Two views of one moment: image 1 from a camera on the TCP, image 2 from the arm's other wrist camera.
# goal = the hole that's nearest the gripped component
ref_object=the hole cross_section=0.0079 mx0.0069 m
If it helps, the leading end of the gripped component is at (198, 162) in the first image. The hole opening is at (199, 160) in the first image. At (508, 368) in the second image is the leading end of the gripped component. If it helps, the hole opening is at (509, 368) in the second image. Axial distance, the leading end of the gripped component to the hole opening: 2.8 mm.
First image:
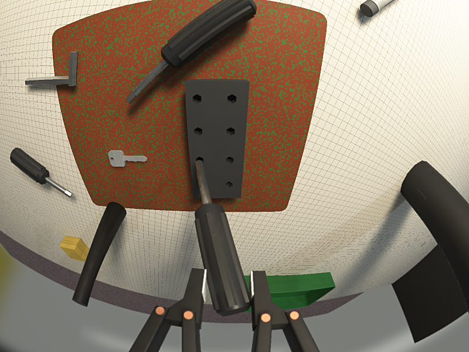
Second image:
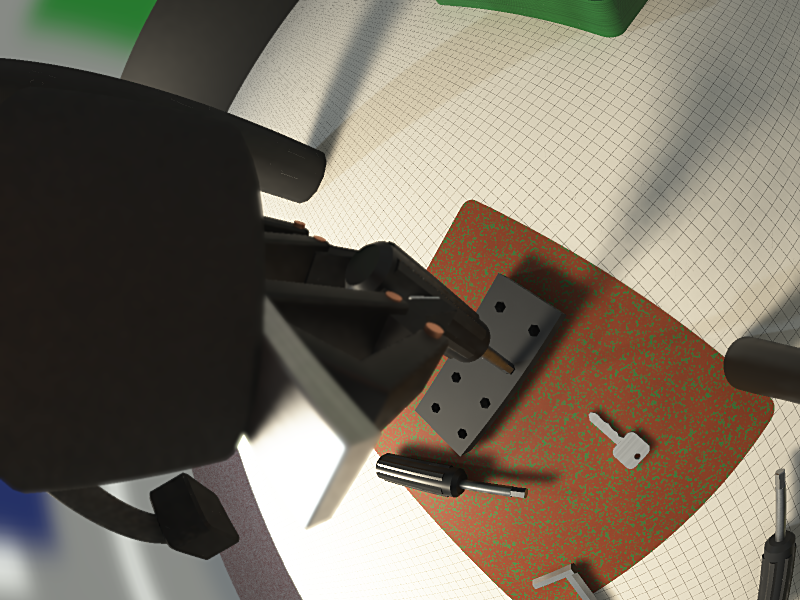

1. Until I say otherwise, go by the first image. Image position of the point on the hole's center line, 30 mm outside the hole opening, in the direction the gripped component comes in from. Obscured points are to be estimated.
(196, 180)

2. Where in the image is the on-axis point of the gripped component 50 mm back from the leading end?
(209, 211)

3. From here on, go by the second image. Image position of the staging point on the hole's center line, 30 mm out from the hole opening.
(488, 372)

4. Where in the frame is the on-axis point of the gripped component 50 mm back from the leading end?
(470, 341)

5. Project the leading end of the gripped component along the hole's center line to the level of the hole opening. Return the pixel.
(510, 368)

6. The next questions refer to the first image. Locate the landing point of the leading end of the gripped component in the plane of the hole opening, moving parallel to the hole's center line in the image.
(199, 160)

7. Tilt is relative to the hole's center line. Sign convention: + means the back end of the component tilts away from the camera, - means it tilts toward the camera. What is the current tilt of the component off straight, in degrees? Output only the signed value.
+12

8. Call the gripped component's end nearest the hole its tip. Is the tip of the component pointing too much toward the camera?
Yes
